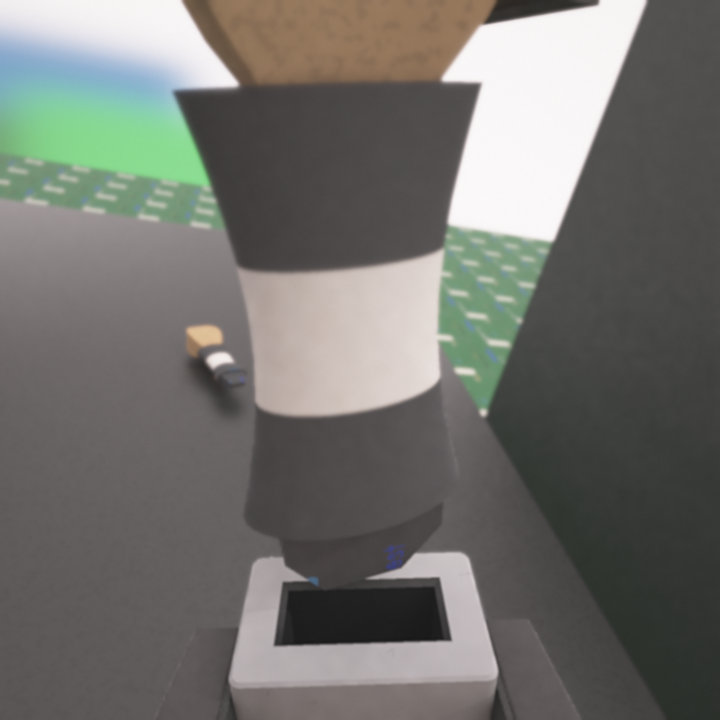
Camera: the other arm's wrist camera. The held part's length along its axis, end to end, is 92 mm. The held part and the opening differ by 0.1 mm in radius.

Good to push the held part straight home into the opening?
No. Roll the held part 17° clockwise, as seen from its tail end. Shift the held part 3.5 mm nearer to the camera. Then push it straight in.

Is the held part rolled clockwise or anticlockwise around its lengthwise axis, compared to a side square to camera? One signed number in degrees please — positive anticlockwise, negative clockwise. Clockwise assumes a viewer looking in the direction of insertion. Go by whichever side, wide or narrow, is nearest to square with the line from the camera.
16

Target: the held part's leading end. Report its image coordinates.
(359, 567)

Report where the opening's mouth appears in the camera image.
(362, 609)

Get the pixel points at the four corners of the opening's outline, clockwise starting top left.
(287, 586), (434, 582), (444, 635), (280, 640)

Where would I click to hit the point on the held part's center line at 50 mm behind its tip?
(340, 164)

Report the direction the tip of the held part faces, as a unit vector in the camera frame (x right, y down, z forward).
[0.03, 0.90, 0.43]

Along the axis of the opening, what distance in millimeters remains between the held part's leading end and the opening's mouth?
3.6 mm

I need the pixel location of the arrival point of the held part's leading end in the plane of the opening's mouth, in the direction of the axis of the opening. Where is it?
(359, 587)

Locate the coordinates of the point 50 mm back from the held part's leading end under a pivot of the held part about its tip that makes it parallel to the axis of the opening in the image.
(348, 164)
